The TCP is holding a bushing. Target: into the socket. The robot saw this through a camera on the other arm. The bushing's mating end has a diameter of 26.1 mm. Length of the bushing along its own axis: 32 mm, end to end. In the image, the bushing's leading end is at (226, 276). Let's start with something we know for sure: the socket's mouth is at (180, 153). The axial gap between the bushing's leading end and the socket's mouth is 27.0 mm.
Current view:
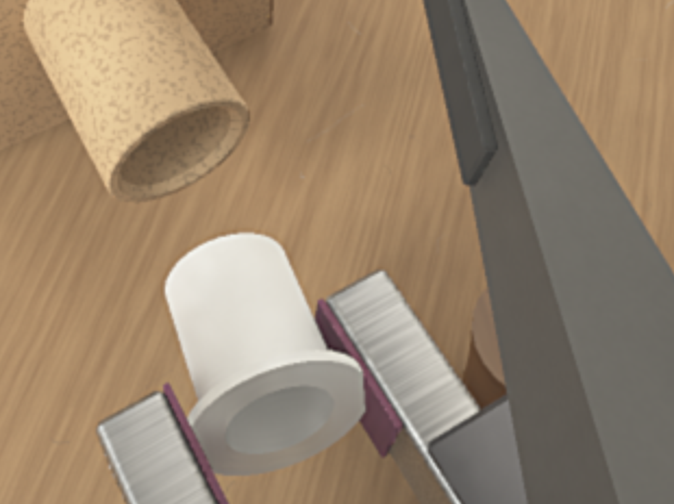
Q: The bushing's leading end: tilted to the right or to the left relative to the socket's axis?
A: right

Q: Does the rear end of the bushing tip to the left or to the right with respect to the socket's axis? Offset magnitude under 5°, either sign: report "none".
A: left

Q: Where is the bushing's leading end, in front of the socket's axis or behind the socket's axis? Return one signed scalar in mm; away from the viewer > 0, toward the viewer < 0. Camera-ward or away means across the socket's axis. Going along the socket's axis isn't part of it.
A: 4

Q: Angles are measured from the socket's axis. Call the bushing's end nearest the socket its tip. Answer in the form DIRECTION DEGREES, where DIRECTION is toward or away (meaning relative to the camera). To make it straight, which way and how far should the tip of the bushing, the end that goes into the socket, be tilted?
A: toward 16

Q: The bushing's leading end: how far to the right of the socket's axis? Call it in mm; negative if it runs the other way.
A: -5

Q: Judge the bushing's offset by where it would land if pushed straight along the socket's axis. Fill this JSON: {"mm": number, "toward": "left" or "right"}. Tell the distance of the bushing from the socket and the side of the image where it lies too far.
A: {"mm": 5, "toward": "left"}

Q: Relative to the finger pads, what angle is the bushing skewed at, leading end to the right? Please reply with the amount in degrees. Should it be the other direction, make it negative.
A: 11
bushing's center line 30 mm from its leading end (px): (276, 410)
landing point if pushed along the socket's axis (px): (166, 172)
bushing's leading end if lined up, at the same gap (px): (242, 258)
